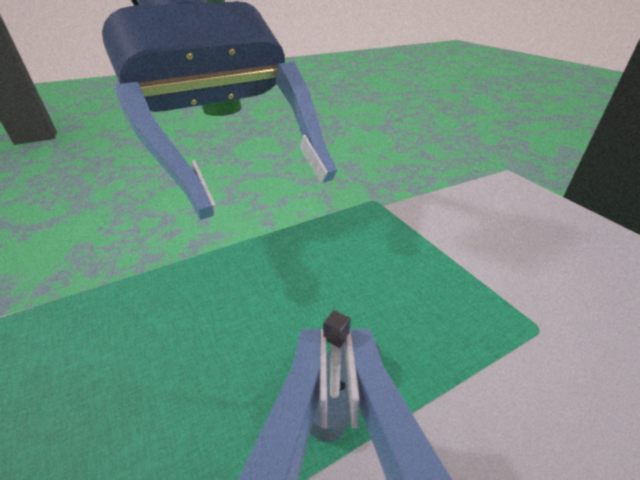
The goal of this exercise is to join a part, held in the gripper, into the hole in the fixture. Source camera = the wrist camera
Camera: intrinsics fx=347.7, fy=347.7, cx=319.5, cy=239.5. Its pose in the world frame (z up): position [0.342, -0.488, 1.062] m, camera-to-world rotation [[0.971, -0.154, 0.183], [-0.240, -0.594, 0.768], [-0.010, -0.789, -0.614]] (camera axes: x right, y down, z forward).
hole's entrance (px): (340, 385)
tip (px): (334, 393)
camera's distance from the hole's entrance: 21.2 cm
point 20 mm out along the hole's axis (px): (341, 365)
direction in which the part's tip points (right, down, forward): [0.01, 0.79, 0.61]
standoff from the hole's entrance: 9 mm
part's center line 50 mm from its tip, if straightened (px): (336, 334)
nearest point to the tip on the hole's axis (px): (341, 377)
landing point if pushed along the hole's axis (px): (334, 402)
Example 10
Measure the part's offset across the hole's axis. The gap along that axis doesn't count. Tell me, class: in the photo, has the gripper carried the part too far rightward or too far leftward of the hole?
It has carried it too far leftward.
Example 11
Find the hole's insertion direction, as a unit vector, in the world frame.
[0.00, 0.00, -1.00]
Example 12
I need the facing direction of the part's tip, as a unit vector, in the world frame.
[0.00, 0.00, -1.00]
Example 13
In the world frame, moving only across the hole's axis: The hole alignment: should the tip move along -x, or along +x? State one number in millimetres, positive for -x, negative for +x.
-6
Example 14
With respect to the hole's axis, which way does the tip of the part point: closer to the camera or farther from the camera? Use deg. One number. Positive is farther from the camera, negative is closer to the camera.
-0.2
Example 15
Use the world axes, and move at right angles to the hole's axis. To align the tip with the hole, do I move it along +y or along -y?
+y
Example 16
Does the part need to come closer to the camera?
No.
